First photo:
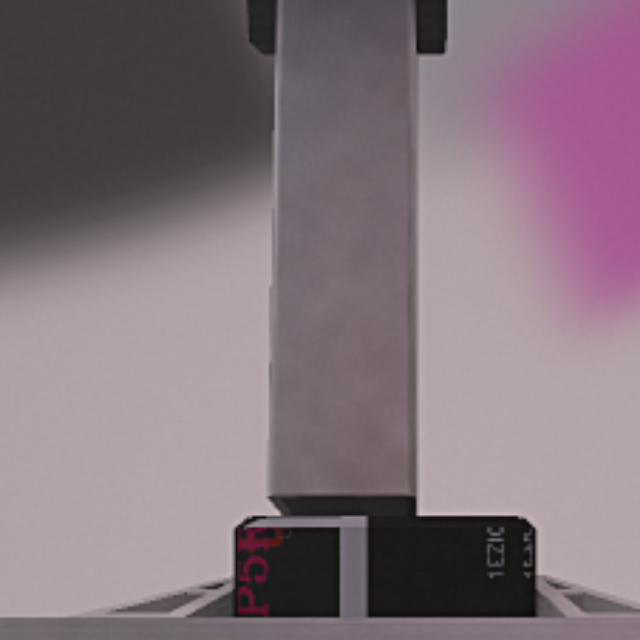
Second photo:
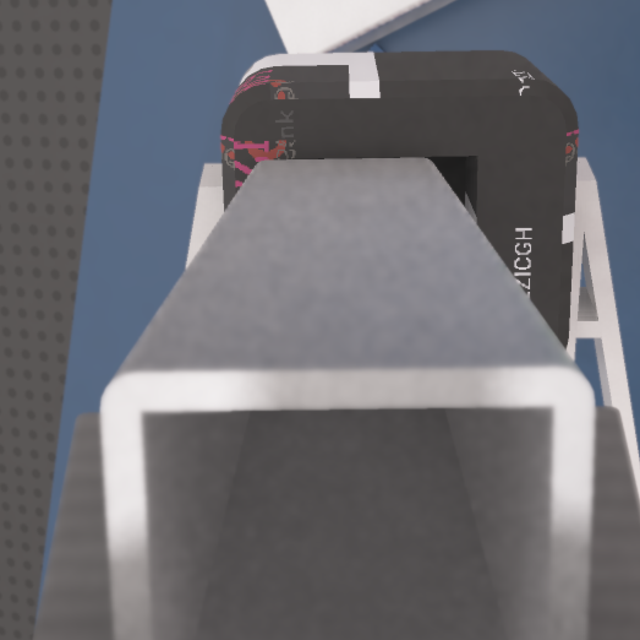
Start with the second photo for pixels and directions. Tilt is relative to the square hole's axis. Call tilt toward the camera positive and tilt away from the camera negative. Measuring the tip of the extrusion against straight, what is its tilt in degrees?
-6°
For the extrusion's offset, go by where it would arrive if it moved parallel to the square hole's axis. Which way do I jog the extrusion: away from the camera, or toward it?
away
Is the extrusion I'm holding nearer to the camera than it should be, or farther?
It's nearer than it should be.
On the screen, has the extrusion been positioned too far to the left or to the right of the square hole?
It has been positioned too far to the left.
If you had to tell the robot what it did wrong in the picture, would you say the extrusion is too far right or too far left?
I'd say it's too far left.
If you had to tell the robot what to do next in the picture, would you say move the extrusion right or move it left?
I'd say move it right.
